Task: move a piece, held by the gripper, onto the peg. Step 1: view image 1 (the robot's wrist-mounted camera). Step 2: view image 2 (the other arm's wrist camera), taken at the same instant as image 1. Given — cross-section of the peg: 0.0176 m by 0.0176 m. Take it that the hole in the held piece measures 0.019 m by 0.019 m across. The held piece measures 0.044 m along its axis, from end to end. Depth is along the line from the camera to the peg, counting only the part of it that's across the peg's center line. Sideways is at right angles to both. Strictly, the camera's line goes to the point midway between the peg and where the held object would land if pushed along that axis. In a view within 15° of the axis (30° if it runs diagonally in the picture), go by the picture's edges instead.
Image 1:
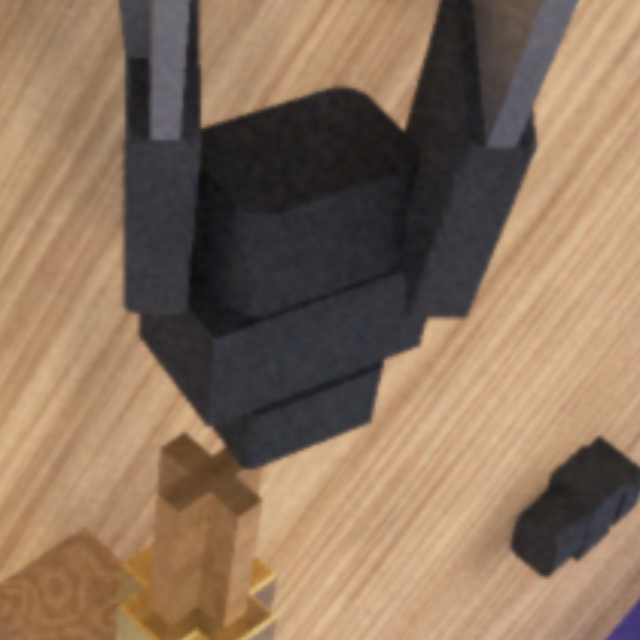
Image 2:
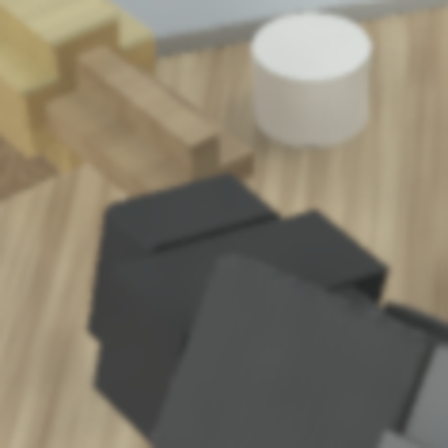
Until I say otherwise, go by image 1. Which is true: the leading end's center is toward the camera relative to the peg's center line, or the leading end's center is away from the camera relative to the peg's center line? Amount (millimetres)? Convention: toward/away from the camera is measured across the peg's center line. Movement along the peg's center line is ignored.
away, 11.1 mm

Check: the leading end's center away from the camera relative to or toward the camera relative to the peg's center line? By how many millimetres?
away, 11.1 mm

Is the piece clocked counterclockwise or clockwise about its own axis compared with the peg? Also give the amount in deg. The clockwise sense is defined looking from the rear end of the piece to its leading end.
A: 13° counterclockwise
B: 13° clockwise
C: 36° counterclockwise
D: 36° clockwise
B

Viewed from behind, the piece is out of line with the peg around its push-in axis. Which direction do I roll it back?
Counterclockwise

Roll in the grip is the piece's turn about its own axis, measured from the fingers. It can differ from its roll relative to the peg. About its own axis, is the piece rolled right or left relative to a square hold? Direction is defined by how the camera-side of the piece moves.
right

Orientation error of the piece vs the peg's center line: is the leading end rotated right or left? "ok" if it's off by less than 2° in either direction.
ok

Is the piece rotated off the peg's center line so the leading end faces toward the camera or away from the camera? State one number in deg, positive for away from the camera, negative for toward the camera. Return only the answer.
-1
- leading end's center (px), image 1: (272, 397)
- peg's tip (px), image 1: (211, 473)
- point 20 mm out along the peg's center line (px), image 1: (221, 380)
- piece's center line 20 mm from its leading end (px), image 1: (285, 295)
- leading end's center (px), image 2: (159, 252)
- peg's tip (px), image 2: (207, 186)
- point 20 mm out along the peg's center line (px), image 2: (291, 253)
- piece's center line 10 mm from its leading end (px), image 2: (200, 289)
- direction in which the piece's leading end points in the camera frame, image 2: [-0.65, -0.53, 0.55]
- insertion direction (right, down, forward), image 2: [-0.65, -0.51, 0.56]
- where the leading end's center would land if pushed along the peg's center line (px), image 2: (134, 230)
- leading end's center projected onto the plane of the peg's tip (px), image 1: (268, 425)
